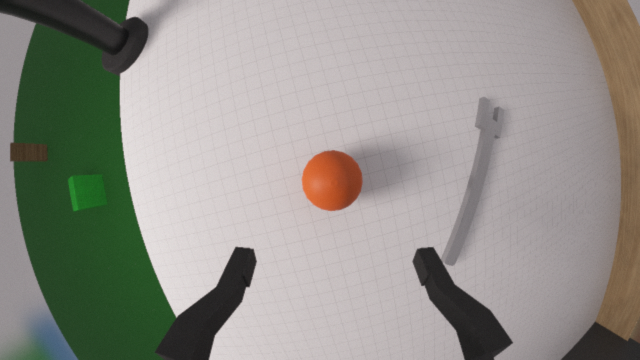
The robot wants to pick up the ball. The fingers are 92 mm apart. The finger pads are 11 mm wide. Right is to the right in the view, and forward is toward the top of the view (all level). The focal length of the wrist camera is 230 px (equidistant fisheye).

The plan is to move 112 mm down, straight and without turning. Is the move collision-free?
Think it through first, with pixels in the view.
Path of the gripper's tip: (336, 257) to (329, 216)
Height above the table: 105 mm to -7 mm
After 103 mm, a finger hits the table at (281, 221).
Answer: No.

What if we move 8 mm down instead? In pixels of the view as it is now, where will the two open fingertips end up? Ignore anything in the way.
(259, 250) and (409, 250)

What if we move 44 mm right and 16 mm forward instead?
(334, 228) and (476, 223)
